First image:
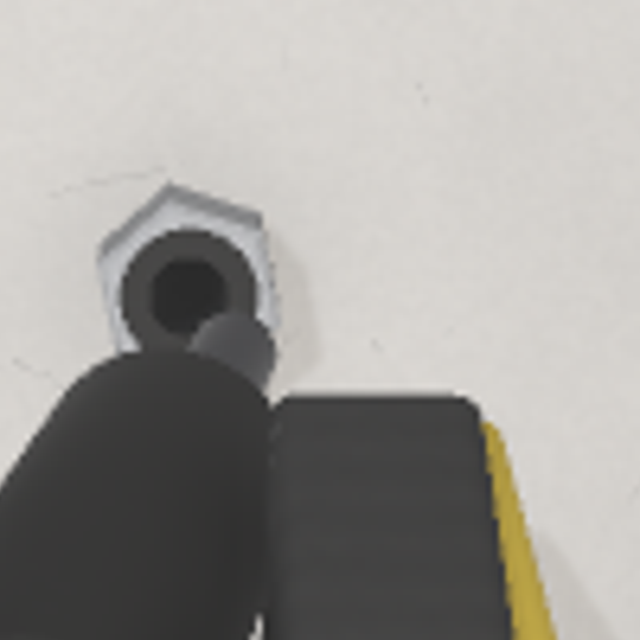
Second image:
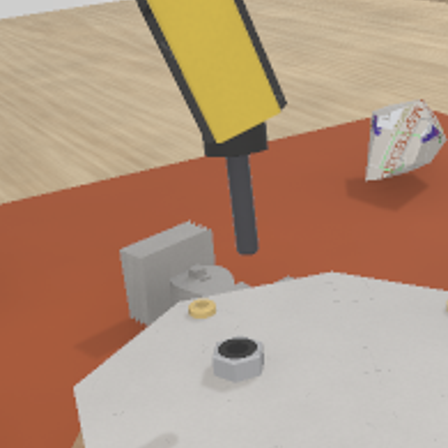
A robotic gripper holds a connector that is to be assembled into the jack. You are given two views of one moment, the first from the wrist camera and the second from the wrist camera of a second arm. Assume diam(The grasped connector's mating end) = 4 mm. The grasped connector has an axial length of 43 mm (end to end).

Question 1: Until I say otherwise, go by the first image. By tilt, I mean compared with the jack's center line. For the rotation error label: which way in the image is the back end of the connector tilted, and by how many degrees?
Left, 10°
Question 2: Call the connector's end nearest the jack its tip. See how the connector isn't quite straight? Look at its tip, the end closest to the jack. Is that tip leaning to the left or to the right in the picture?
Right
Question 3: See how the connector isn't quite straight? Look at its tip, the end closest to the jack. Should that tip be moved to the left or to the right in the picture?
Left
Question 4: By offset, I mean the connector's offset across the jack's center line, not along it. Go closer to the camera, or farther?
Farther.
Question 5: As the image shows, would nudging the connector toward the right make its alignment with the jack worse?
Yes
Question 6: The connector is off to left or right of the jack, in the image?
Right
